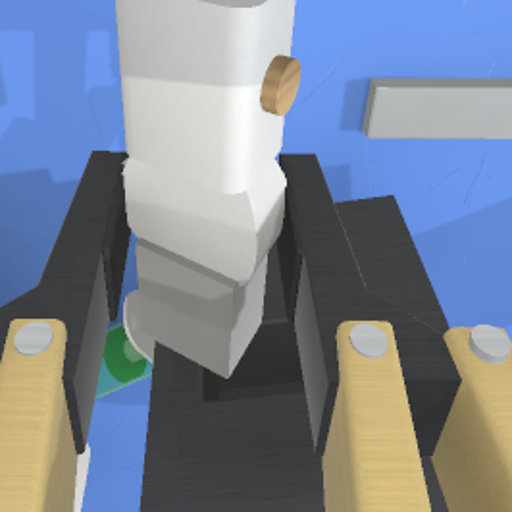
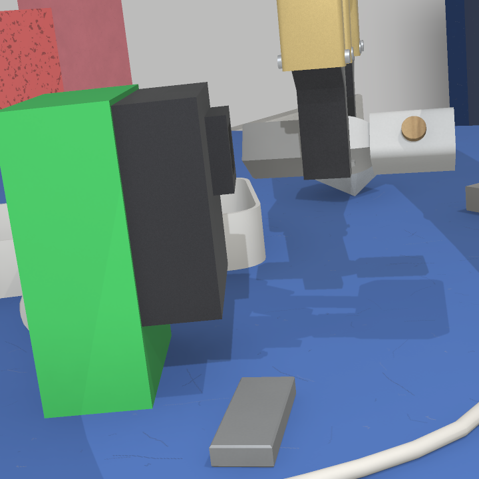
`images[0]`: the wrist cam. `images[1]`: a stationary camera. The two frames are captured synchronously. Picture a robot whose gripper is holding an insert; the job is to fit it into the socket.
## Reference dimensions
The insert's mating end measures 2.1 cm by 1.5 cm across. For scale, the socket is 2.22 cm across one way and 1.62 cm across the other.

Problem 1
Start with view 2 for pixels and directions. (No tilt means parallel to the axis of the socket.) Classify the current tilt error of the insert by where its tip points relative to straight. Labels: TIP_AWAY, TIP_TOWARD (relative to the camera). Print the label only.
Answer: TIP_AWAY
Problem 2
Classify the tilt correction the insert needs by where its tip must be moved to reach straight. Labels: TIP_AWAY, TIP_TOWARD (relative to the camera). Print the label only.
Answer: TIP_TOWARD
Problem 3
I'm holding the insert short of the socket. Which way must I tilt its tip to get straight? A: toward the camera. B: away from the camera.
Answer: A
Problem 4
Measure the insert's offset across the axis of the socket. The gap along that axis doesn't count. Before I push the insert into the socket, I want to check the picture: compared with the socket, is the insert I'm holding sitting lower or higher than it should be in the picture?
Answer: lower
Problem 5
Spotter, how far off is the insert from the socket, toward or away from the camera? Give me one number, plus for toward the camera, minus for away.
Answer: -10.6 mm
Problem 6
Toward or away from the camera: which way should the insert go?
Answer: Toward the camera
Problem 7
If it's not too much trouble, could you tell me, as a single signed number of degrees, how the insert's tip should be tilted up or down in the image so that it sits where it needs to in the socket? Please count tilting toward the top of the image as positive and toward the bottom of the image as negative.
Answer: -2°
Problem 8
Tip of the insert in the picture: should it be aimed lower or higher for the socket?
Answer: lower
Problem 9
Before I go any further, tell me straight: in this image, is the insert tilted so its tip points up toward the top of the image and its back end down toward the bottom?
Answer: Yes
